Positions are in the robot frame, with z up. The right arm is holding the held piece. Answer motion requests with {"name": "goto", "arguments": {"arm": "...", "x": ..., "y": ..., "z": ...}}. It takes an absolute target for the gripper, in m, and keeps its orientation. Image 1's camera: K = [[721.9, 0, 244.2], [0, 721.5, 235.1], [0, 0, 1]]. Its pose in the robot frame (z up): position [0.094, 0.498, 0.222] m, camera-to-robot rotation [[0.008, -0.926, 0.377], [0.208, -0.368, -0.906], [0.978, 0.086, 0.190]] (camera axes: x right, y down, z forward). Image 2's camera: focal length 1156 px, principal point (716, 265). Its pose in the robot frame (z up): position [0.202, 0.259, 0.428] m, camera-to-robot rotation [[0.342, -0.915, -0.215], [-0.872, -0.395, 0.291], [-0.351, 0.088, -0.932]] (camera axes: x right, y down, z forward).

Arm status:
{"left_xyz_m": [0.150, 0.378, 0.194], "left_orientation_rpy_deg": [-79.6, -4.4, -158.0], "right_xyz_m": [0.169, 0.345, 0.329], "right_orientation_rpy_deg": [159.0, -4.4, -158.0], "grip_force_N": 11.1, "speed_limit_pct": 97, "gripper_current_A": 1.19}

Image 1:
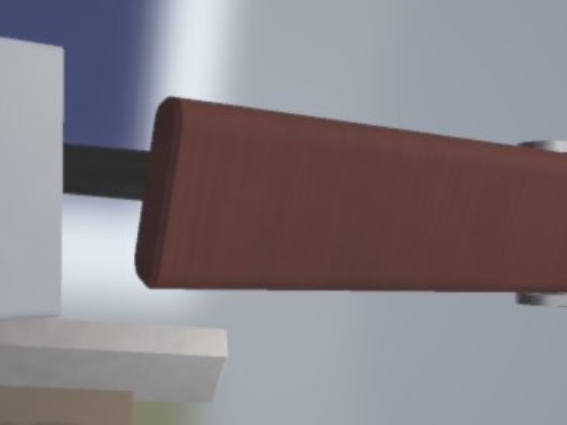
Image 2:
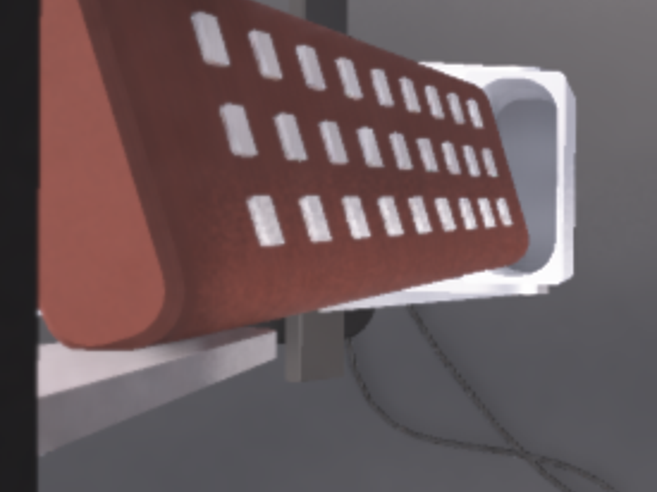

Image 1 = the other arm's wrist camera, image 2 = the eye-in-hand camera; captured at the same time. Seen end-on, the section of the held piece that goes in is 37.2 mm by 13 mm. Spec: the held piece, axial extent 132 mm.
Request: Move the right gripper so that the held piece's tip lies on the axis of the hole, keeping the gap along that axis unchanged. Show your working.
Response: Now at [0.169, 0.345, 0.329]
Move by [0.002, -0.003, -0.002]
x: 0.169 + 0.002 = 0.171
y: 0.345 - 0.003 = 0.342
z: 0.329 - 0.002 = 0.327
Answer: {"name": "goto", "arguments": {"arm": "right", "x": 0.171, "y": 0.342, "z": 0.327}}
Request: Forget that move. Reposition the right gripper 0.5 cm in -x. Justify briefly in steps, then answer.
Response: Now at [0.169, 0.345, 0.329]
Move by [-0.005, 0.000, 0.000]
x: 0.169 - 0.005 = 0.164
y: 0.345 + 0.000 = 0.345
z: 0.329 + 0.000 = 0.329
Answer: {"name": "goto", "arguments": {"arm": "right", "x": 0.164, "y": 0.345, "z": 0.329}}
